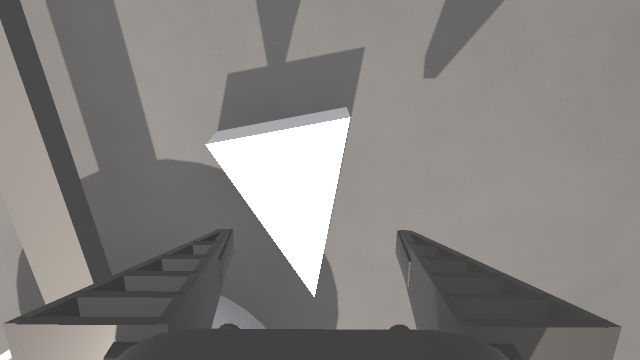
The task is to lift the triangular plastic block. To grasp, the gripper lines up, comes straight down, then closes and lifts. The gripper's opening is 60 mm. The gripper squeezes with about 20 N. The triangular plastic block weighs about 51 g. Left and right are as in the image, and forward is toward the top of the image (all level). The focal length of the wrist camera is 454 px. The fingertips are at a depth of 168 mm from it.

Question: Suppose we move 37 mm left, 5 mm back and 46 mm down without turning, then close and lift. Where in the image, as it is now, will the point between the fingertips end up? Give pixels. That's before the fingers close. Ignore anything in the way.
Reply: (237, 207)

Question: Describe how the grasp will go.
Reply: A finger hits the triangular plastic block on the way in.

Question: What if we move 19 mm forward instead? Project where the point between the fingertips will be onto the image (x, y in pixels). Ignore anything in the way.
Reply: (314, 192)

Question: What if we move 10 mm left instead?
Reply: (287, 241)

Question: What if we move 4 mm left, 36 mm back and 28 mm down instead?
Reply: (307, 283)

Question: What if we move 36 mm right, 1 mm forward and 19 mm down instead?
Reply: (403, 217)

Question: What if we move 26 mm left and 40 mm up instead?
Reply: (223, 305)

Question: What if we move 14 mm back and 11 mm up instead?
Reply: (315, 290)
